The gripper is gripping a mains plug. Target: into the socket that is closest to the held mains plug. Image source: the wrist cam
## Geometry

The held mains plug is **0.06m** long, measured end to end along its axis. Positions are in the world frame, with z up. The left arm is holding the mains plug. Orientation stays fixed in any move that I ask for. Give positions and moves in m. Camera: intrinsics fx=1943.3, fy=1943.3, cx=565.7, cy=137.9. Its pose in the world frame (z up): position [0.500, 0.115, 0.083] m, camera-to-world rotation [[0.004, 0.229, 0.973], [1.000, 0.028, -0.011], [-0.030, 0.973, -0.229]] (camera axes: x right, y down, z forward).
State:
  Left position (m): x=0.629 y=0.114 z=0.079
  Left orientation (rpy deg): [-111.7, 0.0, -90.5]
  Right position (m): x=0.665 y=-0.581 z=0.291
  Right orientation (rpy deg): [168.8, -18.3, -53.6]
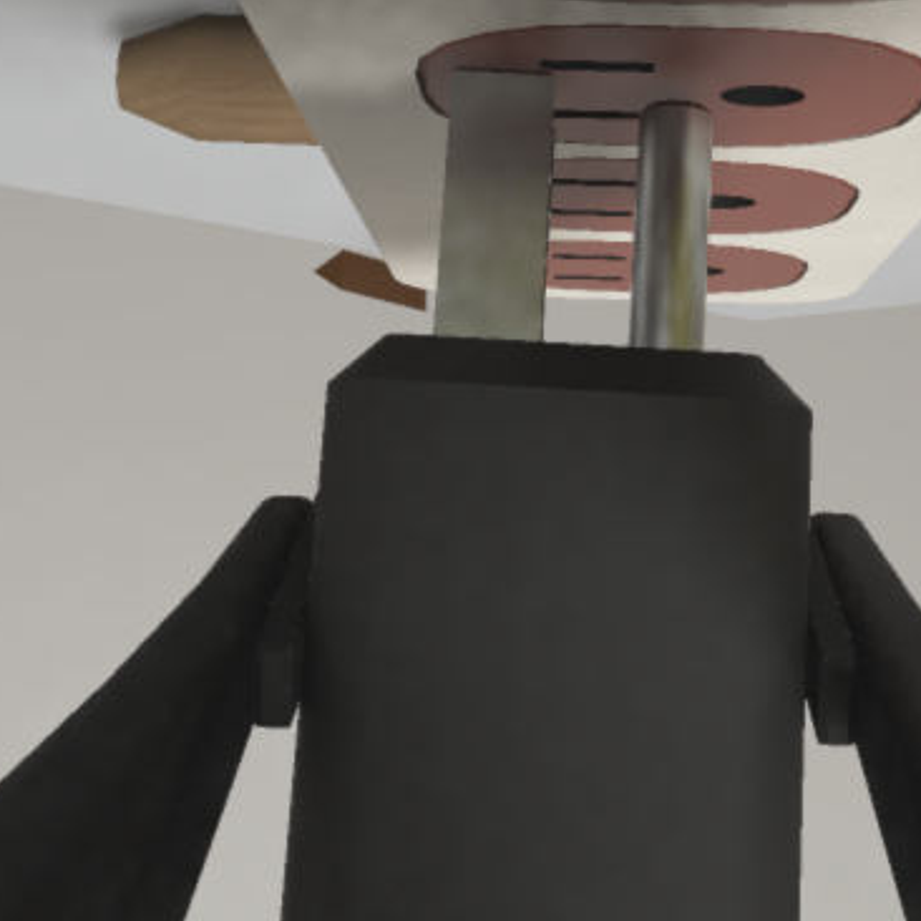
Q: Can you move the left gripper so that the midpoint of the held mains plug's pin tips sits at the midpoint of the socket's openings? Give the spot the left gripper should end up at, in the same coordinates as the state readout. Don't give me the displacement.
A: x=0.631 y=0.120 z=0.078

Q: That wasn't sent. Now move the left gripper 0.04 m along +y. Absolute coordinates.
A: x=0.629 y=0.154 z=0.079
